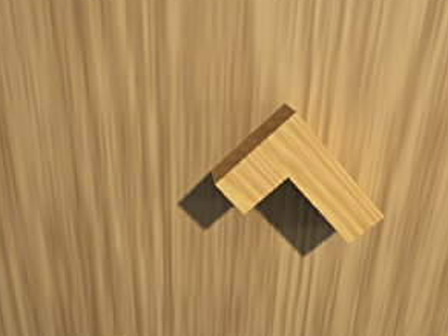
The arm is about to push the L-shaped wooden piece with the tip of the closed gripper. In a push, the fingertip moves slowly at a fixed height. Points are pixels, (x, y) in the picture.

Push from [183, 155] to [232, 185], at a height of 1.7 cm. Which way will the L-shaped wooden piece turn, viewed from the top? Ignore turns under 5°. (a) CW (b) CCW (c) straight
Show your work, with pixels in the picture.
In the picture, it goes mostly right.
The center of mass is at [297, 174].
The push's line passes below the center of mass.
Pushing right, below the center of mass, turns it counterclockwise.
Answer: b
